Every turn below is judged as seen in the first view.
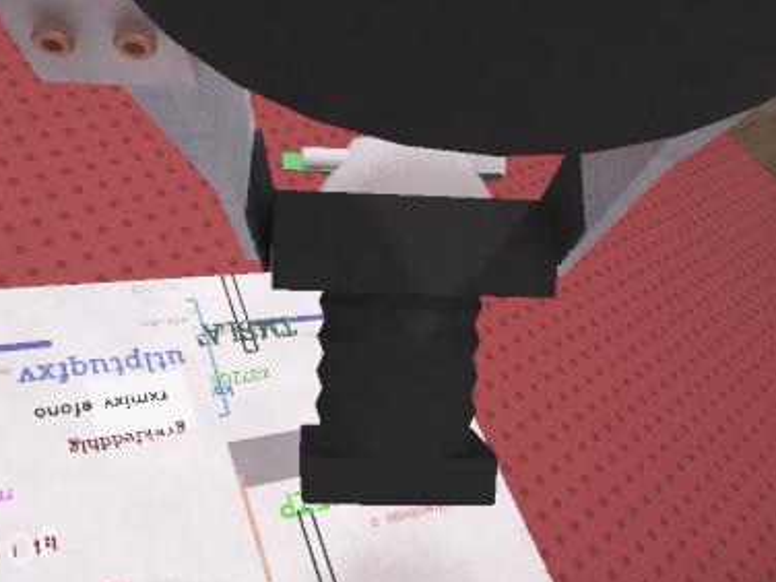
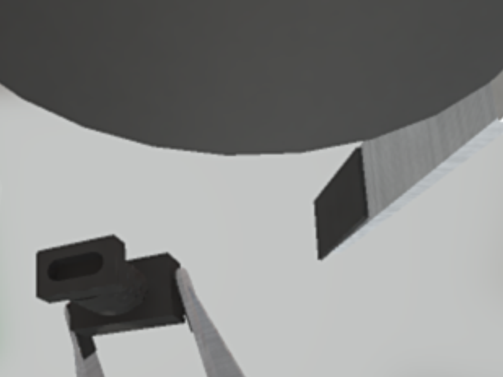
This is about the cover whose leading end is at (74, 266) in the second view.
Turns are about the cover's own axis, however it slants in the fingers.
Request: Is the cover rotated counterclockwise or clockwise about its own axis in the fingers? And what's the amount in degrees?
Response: counterclockwise, 6.8°

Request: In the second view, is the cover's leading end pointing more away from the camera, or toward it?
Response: toward

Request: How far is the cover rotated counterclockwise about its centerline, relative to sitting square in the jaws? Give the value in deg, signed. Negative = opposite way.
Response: +6.8
